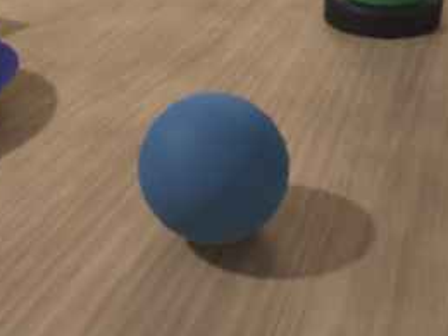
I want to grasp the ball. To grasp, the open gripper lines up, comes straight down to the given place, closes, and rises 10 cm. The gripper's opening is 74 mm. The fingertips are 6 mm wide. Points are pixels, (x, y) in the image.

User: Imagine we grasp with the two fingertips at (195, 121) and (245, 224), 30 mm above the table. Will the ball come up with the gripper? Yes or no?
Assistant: Yes
